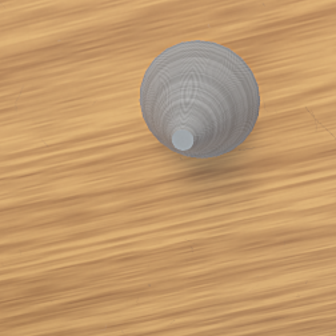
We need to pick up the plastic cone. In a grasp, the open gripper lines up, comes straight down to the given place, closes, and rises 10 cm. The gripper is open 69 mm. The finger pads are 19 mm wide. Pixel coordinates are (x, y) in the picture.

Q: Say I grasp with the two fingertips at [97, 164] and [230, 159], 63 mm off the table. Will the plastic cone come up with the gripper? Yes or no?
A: No
